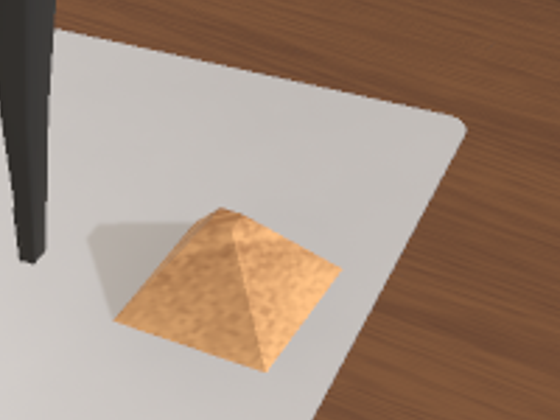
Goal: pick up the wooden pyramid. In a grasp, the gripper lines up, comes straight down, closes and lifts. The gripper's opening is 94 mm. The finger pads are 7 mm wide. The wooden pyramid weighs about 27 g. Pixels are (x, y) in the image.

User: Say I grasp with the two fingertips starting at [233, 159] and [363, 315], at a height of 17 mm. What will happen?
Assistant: A finger catches its edge, and pushes it aside.
